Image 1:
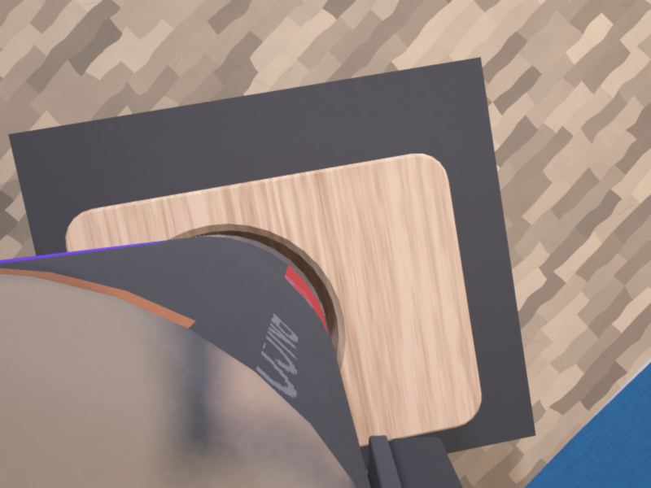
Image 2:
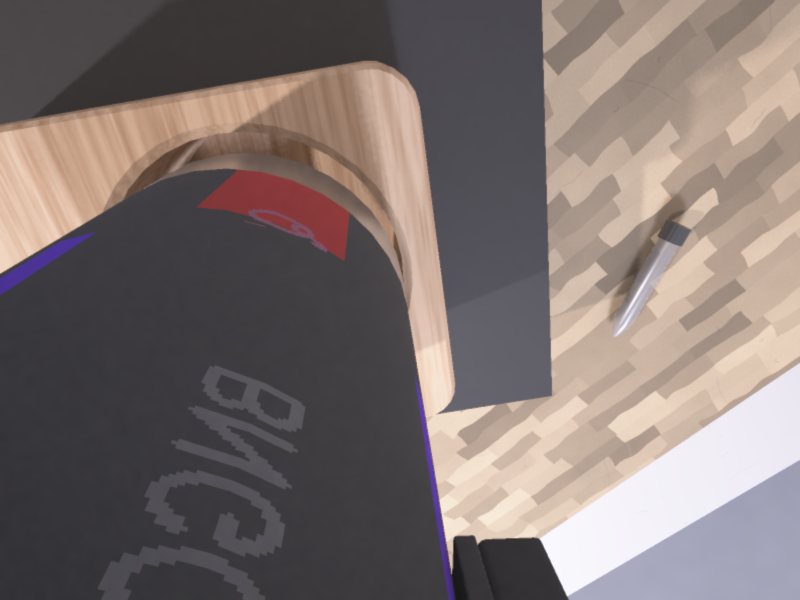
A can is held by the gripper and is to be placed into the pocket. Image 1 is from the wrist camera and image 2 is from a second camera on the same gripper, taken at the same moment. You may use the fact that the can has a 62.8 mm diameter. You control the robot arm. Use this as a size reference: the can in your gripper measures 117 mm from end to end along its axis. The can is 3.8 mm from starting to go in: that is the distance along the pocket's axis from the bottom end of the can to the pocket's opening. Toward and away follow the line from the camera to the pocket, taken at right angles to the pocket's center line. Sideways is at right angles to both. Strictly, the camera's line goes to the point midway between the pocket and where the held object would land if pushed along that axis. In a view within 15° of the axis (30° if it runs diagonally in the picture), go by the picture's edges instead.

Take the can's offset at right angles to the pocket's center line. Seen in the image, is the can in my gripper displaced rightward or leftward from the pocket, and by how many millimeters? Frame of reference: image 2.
Rightward, 1.9 mm
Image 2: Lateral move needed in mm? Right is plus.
-1.9 mm
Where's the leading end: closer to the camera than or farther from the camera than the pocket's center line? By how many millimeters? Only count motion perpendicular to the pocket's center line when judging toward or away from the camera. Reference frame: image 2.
Farther, 0.1 mm
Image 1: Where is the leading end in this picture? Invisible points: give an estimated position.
(221, 341)
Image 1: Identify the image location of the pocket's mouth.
(229, 340)
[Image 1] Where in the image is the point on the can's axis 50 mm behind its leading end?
(168, 420)
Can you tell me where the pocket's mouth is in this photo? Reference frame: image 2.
(259, 285)
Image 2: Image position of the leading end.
(263, 295)
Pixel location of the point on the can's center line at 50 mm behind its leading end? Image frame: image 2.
(198, 447)
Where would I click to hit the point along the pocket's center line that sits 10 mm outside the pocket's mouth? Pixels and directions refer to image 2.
(250, 303)
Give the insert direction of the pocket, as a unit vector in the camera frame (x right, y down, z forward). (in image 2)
[-0.05, -0.44, 0.90]
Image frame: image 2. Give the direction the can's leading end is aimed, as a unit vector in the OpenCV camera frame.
[-0.06, -0.44, 0.90]
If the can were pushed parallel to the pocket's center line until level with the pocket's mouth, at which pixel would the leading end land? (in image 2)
(266, 288)
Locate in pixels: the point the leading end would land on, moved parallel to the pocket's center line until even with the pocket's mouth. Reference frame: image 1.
(224, 337)
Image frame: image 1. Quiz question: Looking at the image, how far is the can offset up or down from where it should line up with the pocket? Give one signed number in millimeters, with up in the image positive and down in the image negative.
+0.9 mm
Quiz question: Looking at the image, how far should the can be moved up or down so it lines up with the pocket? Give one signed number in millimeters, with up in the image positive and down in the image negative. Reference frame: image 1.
-0.9 mm
